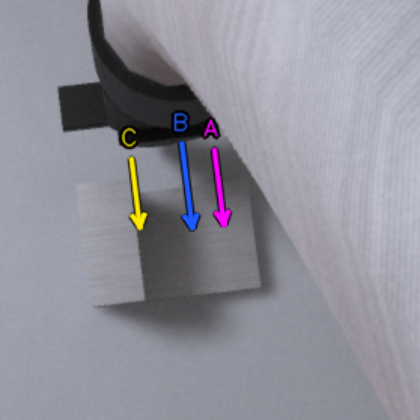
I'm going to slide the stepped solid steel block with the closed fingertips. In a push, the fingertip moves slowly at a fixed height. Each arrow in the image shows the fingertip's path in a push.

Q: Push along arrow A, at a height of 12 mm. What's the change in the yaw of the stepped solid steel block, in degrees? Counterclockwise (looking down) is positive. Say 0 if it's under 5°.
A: -22
